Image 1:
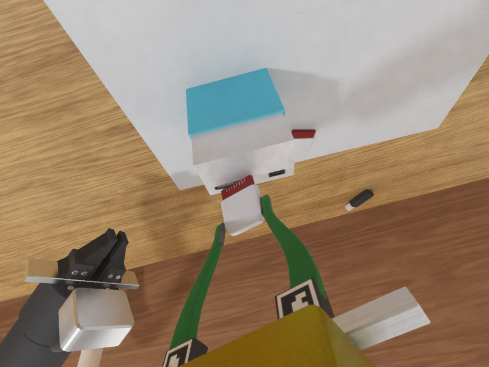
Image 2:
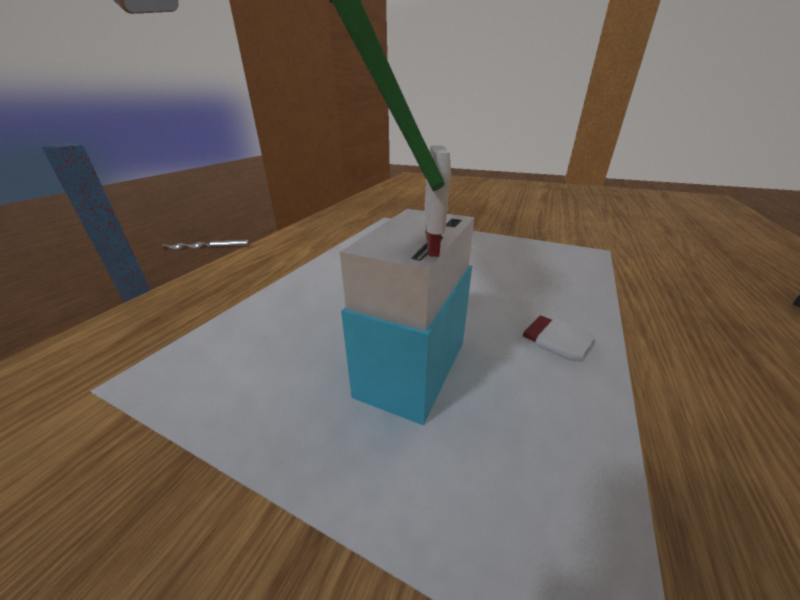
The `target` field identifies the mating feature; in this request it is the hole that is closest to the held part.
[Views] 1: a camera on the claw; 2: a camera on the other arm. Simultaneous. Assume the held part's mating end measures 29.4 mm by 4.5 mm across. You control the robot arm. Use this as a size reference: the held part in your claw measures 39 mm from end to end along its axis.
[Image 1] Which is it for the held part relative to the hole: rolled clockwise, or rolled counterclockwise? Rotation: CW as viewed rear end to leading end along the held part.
Counterclockwise

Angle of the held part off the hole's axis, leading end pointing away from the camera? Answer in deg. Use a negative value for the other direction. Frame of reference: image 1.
-1

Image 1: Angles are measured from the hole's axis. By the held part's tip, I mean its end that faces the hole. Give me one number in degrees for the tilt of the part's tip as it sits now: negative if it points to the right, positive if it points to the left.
+2°

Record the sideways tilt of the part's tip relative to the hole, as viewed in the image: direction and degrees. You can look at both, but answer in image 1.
Left, 2°
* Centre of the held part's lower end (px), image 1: (236, 184)
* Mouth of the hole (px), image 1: (232, 184)
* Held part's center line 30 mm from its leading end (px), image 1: (244, 217)
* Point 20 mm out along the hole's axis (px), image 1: (236, 205)
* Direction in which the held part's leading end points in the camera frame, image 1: [-0.21, -0.81, 0.56]
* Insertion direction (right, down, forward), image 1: [-0.18, -0.80, 0.57]
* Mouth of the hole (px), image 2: (428, 247)
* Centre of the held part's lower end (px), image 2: (431, 243)
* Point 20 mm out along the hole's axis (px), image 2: (430, 201)
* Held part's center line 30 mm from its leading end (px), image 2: (437, 173)
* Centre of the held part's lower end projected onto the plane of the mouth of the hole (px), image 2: (431, 244)
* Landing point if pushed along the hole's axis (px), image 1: (236, 183)

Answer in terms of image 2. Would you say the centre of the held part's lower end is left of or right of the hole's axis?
Right

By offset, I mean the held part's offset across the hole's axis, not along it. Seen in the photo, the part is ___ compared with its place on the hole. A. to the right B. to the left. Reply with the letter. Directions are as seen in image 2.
A
